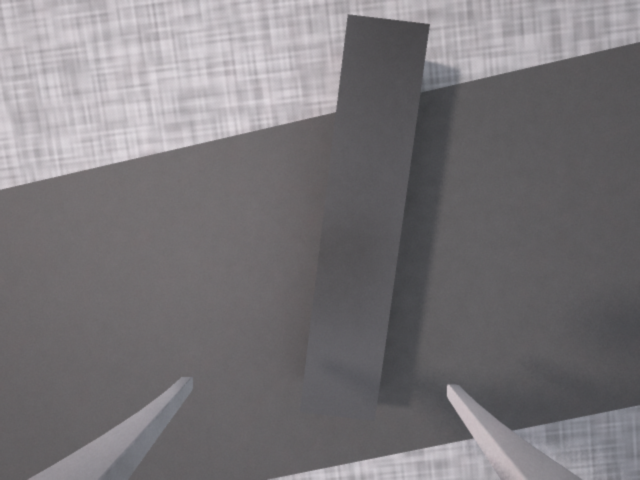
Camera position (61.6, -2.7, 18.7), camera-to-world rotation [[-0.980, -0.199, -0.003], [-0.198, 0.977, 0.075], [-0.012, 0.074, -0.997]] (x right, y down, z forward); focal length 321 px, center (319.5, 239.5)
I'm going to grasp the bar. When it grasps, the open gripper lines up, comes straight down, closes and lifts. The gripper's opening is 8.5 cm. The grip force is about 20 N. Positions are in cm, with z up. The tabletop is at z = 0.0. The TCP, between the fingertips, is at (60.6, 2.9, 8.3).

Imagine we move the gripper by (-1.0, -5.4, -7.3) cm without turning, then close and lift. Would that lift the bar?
Yes
